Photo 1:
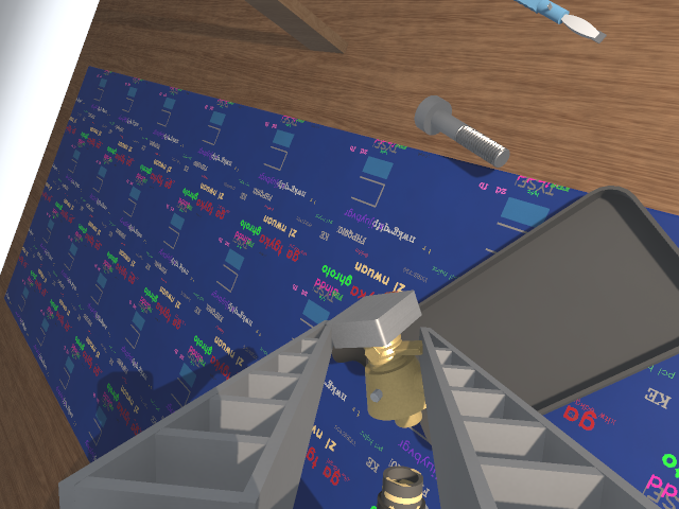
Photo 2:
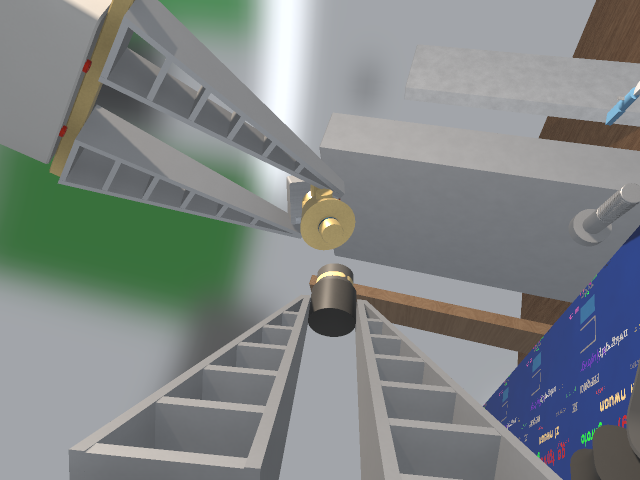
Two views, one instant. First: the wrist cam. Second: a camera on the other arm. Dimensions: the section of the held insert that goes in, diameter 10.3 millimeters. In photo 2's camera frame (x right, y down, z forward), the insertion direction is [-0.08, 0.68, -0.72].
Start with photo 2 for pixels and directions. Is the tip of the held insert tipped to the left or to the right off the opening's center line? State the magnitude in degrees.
right, 18 deg

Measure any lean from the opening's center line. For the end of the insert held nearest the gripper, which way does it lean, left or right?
left

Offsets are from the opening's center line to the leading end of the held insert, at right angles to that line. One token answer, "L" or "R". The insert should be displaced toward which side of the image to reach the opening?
R

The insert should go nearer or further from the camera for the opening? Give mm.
Further, 2.2 mm.

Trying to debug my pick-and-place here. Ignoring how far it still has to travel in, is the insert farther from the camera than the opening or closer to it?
Closer

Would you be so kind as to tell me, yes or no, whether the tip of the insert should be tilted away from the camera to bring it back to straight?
Yes

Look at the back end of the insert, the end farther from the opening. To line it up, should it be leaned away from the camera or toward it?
Toward it

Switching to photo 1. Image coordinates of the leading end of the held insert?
[409, 419]

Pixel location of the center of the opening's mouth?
[403, 475]

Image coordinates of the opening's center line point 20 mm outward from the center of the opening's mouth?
[407, 424]

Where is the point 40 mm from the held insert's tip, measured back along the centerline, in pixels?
[374, 319]

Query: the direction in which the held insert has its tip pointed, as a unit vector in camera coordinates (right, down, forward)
[0.33, 0.93, 0.14]

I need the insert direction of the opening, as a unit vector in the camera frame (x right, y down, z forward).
[-0.06, 1.00, 0.07]

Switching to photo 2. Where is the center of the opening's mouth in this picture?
[335, 275]

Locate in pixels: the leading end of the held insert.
[332, 233]

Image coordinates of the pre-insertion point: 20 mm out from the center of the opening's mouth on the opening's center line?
[338, 242]

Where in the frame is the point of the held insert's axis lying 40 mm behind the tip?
[312, 198]

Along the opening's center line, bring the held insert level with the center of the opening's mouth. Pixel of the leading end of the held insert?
[329, 271]

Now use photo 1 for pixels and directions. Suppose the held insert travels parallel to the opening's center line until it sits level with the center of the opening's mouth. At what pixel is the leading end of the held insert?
[404, 480]

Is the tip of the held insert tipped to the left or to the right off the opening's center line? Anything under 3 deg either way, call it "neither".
right

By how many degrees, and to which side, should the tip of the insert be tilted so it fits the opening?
21° to the left
